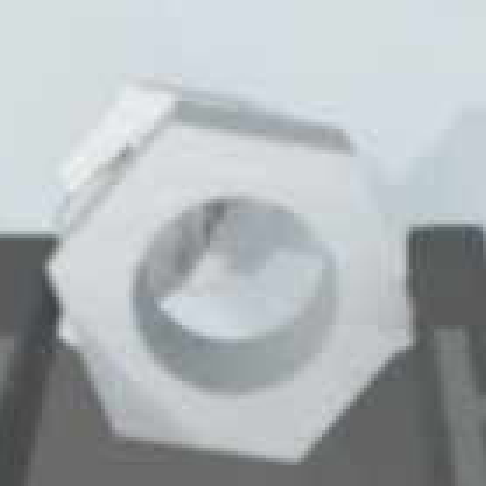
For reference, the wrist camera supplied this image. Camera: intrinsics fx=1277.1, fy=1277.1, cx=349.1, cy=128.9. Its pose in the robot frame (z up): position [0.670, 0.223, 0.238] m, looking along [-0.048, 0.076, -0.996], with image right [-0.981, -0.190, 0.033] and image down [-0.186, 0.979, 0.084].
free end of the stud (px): (128, 237)
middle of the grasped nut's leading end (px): (233, 251)
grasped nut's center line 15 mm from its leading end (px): (235, 291)
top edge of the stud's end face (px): (127, 169)
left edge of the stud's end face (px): (59, 237)
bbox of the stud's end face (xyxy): [59, 169, 196, 304]
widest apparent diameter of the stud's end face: 138 px
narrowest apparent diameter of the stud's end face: 134 px
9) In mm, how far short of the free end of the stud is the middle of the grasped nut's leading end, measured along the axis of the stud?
Unclear from nearly end-on: roughly 16 to 34 mm. A look from the side would settle it.
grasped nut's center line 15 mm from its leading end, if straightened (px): (225, 278)
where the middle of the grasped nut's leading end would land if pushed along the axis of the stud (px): (245, 215)
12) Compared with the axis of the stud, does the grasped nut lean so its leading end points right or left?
left
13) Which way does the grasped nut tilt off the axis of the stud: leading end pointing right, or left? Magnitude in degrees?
left, 4 degrees
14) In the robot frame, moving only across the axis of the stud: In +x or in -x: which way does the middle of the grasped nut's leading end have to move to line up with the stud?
+x
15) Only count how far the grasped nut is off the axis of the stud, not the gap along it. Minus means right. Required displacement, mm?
16 mm
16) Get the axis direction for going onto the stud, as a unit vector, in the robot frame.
[0.00, 0.00, -1.00]
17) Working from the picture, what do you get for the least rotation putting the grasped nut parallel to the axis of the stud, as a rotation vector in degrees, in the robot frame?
[4, 5, 0]
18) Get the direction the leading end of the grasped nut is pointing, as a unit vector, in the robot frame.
[0.09, -0.08, -0.99]
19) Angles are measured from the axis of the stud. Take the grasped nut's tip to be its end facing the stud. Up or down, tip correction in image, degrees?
Down 5°
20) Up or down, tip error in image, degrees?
Up 5°
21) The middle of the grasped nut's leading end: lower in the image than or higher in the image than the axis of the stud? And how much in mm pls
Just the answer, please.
higher, 3 mm
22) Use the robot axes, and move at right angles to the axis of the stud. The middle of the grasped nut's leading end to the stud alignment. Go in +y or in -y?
+y
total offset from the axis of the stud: 16 mm
